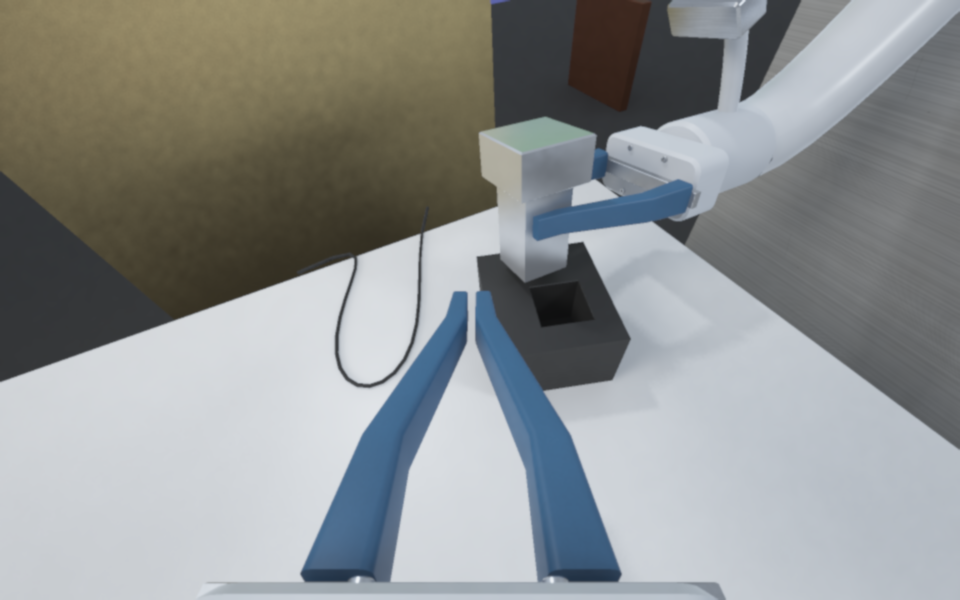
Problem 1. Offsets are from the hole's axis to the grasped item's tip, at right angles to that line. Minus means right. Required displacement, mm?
-24.9 mm
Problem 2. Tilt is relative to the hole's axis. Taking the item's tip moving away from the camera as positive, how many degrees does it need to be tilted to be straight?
9°
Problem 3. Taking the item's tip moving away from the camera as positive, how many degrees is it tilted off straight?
-9°
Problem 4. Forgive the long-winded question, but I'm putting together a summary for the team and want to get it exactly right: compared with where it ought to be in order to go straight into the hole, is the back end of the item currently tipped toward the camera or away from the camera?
Away
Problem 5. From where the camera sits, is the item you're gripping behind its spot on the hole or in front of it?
Behind
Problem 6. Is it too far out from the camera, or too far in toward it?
Too far out from the camera, 29.6 mm.
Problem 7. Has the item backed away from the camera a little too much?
Yes
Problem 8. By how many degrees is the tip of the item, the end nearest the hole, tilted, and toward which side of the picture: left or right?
2° to the right
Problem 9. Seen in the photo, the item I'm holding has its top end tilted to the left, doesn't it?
Yes
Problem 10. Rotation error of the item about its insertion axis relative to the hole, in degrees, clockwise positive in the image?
-20
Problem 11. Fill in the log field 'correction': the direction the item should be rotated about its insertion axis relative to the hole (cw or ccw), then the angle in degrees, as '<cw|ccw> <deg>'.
cw 20
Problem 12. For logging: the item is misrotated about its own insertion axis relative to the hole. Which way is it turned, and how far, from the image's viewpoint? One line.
counterclockwise 20 degrees
